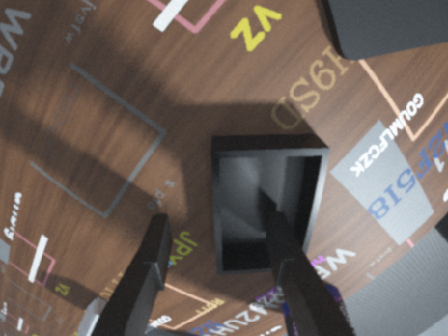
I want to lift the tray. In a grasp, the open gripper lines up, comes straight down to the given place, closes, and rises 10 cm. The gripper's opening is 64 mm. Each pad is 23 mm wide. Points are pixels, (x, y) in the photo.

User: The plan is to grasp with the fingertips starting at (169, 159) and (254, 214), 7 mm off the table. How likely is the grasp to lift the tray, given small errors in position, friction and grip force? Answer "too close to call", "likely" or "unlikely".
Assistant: likely
